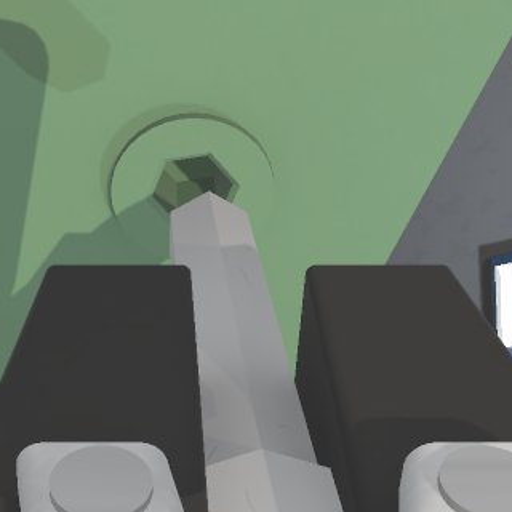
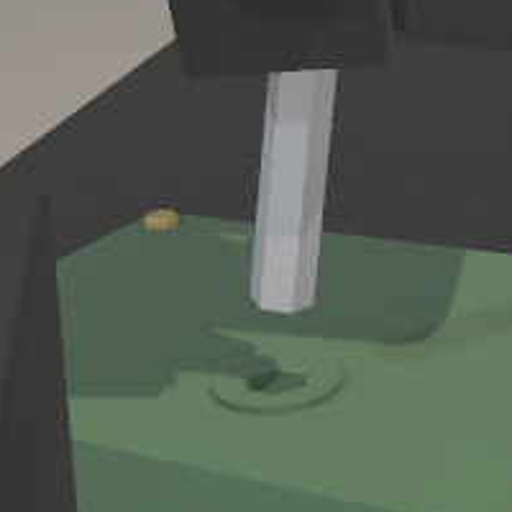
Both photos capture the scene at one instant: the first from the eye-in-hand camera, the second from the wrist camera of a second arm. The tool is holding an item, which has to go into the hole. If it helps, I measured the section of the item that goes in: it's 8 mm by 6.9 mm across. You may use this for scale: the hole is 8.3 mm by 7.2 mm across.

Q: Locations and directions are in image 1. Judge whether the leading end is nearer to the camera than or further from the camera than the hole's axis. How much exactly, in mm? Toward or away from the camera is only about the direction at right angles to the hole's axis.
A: nearer, 1.7 mm
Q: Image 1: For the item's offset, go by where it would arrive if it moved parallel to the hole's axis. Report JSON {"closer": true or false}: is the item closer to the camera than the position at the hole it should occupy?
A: {"closer": true}
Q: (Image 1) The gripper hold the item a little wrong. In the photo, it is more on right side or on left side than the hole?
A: Right side
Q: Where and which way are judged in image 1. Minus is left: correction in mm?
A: -1.2 mm
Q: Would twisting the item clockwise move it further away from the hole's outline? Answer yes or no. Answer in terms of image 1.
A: No
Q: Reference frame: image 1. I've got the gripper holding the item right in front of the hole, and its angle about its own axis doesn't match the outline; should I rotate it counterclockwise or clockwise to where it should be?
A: Rotate it 20° clockwise.
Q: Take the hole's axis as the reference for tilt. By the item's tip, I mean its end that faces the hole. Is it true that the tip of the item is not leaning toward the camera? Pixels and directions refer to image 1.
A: Yes
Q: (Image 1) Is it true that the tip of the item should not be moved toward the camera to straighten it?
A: No
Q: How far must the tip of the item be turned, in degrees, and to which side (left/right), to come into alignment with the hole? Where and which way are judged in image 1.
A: 2 degrees, right
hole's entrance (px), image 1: (192, 192)
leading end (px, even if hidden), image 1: (207, 230)
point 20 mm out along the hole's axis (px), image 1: (198, 303)
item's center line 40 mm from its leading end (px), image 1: (249, 462)
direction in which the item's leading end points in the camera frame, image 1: [0.00, -0.37, 0.93]
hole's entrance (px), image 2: (275, 378)
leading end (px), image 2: (281, 303)
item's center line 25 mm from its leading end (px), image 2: (299, 110)
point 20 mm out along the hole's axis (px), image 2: (262, 229)
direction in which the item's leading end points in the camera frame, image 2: [-0.08, 0.94, 0.34]
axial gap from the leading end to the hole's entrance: 10.7 mm
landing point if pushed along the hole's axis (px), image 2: (288, 382)
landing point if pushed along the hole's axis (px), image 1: (203, 176)
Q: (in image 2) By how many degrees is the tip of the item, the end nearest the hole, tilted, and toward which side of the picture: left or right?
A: 9° to the left
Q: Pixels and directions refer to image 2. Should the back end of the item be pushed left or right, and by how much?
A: Left, 9°
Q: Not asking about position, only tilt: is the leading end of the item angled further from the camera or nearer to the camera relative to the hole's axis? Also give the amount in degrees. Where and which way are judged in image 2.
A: further, 4 deg
